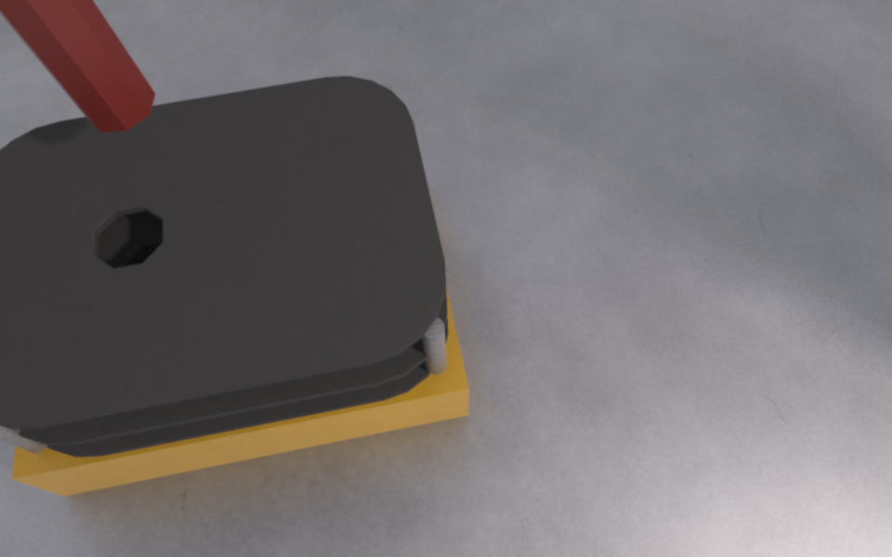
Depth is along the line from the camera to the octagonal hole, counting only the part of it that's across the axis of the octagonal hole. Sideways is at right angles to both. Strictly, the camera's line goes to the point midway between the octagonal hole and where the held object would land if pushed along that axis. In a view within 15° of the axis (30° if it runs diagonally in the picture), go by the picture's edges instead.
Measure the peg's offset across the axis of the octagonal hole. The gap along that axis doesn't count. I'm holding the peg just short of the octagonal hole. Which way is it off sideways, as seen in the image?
Right.
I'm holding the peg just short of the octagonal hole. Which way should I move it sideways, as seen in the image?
Left.
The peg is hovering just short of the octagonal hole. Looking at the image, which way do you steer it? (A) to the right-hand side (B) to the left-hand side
B
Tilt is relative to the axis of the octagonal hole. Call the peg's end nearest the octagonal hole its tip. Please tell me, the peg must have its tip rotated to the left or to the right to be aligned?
To the left.
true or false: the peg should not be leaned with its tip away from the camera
false
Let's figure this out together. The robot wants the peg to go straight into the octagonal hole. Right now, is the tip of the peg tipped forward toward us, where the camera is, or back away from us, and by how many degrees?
Forward toward us, 4 degrees.
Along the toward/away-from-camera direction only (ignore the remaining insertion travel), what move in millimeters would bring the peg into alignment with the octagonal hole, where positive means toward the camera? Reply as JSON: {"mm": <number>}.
{"mm": 8.0}
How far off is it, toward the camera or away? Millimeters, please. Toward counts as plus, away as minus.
-8.0 mm
